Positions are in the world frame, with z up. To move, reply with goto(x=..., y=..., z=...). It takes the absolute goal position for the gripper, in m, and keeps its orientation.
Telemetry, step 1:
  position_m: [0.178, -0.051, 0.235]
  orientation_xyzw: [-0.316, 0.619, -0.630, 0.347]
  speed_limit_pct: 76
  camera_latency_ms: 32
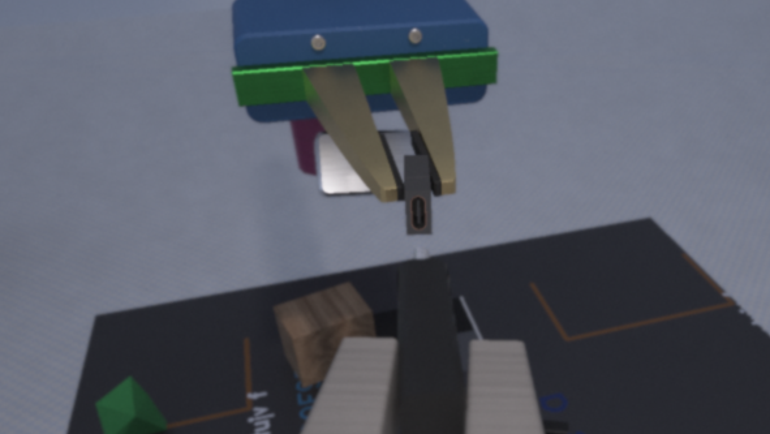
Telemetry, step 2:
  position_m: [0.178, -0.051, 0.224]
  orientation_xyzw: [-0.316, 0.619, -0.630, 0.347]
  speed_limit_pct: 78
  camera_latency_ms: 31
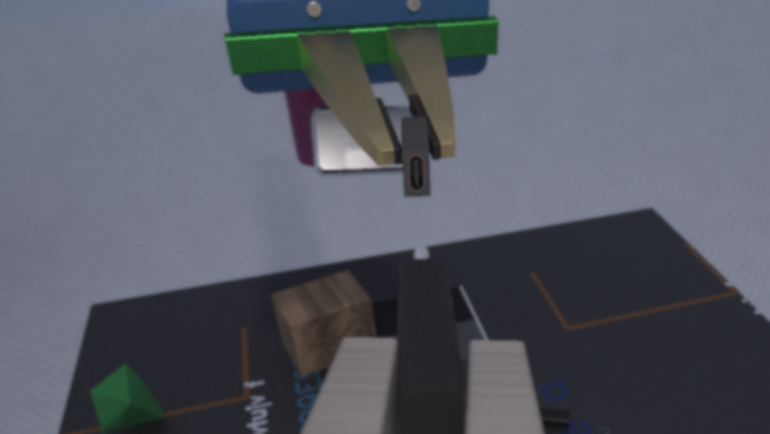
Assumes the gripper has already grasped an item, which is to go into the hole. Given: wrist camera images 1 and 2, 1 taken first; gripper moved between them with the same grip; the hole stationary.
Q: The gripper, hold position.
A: goto(x=0.178, y=-0.051, z=0.224)

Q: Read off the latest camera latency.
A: 31 ms
